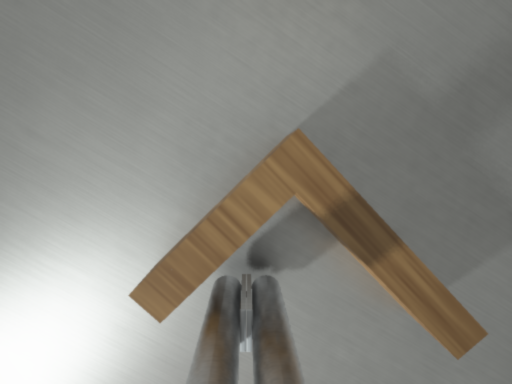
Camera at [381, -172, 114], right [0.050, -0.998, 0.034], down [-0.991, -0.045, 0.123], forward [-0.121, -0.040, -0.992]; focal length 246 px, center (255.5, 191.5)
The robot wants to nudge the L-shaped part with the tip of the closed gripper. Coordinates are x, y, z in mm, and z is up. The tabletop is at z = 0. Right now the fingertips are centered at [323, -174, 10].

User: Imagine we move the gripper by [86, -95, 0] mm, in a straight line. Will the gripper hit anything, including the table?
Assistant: Yes

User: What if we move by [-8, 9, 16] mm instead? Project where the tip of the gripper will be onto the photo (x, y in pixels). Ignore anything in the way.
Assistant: [221, 331]
